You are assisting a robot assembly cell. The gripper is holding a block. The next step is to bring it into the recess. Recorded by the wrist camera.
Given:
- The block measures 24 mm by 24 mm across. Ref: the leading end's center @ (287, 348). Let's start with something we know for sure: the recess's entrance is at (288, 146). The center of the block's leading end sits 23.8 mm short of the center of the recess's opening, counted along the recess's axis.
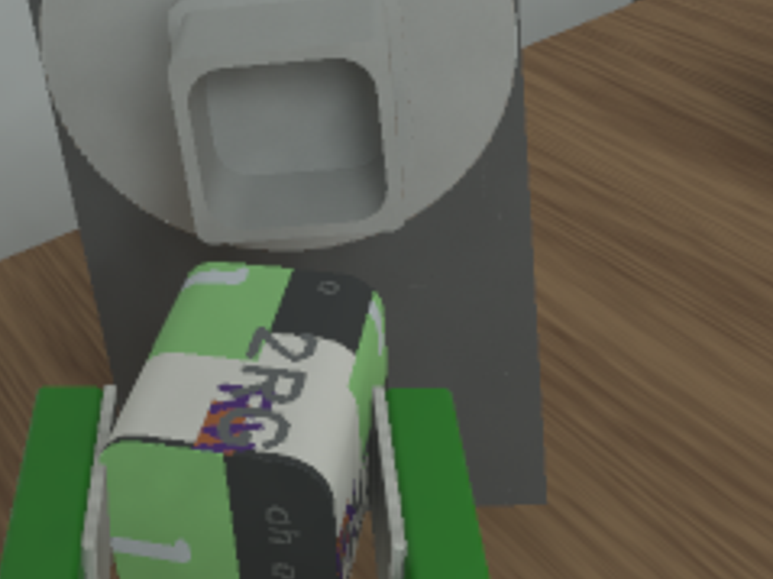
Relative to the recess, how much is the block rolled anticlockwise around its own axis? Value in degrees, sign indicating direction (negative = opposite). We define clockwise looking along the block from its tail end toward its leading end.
-3
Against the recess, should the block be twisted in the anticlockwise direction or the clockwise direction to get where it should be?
anticlockwise
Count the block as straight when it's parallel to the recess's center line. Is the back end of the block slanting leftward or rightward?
It slants leftward.
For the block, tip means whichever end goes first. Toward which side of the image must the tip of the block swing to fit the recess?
Left
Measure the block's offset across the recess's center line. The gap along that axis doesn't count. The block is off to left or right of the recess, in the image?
Right
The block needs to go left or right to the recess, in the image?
Left
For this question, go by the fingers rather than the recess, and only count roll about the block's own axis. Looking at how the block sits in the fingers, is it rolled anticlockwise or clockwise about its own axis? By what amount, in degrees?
6° anticlockwise
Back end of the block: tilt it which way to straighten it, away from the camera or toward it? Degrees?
Toward the camera, 3°
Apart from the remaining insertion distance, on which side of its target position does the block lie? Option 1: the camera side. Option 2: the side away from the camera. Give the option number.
2
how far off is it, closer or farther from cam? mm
farther, 13.8 mm
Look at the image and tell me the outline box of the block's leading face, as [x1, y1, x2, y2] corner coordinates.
[180, 258, 390, 436]
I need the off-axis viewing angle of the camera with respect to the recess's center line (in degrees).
30
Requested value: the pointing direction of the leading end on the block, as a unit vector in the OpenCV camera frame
[0.27, -0.44, 0.86]
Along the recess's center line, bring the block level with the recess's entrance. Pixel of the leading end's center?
(295, 235)
